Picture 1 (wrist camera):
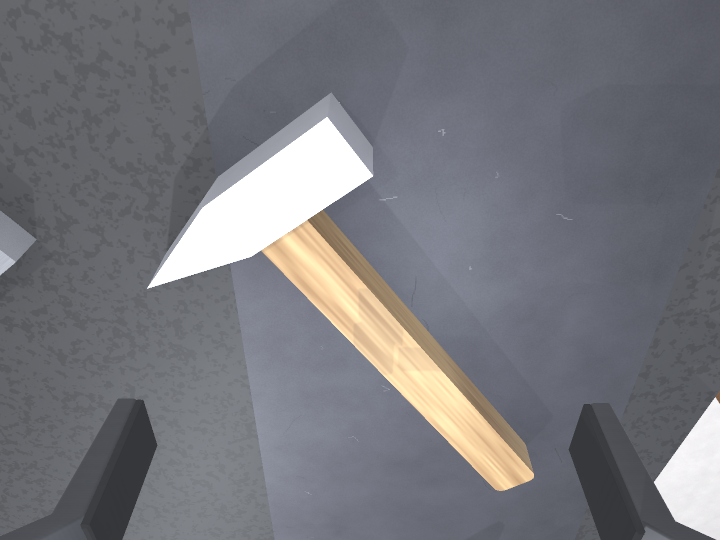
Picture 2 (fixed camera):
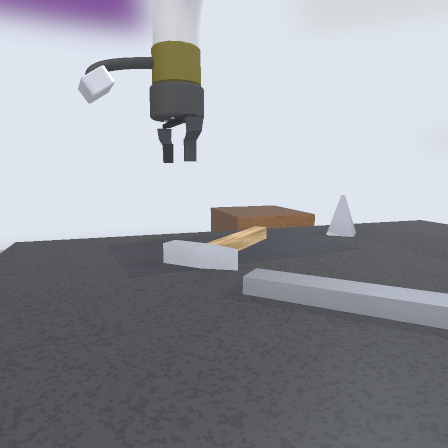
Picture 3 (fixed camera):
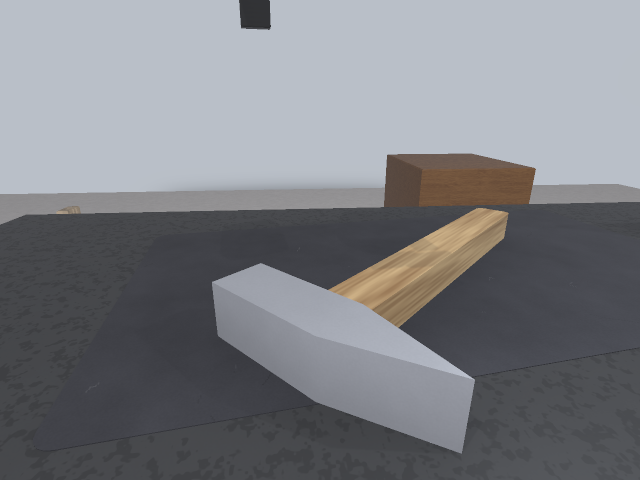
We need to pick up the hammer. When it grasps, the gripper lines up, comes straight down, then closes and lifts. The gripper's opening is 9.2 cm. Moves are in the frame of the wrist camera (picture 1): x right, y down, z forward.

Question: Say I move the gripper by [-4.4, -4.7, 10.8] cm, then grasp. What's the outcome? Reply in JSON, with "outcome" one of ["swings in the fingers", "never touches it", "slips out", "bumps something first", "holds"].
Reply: {"outcome": "holds"}

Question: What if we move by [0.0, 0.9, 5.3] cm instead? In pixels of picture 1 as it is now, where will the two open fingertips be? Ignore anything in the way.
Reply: [213, 404] and [509, 407]

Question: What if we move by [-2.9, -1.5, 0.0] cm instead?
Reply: [18, 353] and [441, 356]
